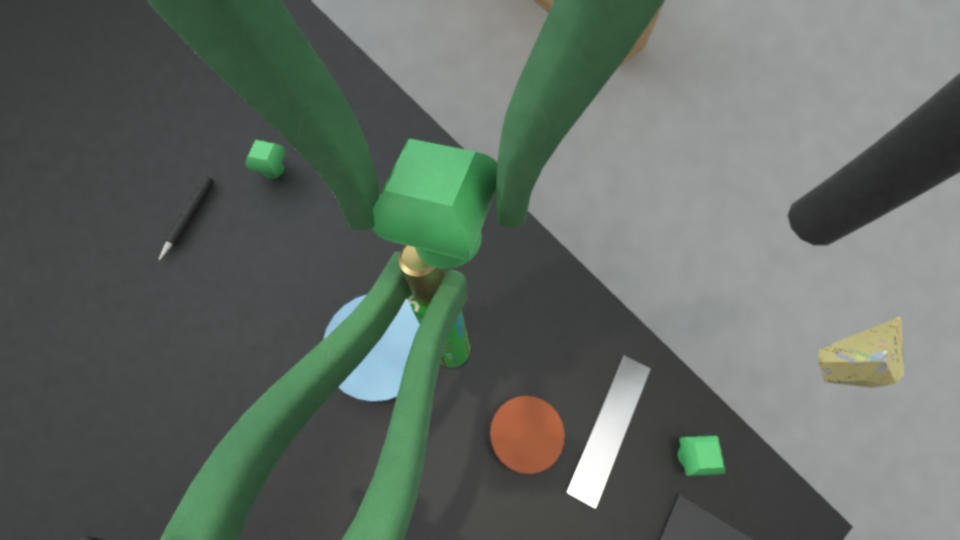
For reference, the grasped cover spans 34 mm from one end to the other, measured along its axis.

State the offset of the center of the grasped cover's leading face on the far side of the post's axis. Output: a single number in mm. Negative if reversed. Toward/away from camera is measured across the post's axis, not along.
0.0
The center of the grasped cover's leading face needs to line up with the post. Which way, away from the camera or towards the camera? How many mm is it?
0.0 mm
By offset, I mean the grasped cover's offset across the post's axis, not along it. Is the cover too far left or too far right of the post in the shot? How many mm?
Right, 10.6 mm
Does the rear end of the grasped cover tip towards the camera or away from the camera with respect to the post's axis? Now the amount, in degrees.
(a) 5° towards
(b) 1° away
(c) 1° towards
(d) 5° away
d
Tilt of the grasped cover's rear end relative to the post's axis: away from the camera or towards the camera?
Away
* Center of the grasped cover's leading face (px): [447, 239]
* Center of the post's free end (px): [418, 255]
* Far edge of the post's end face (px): [414, 242]
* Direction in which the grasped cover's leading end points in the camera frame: [0.09, 0.48, 0.87]
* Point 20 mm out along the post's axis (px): [407, 226]
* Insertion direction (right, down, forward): [0.06, 0.41, 0.91]
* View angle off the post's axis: 28°
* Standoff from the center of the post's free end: 5.1 mm
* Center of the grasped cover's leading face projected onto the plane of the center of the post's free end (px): [449, 246]
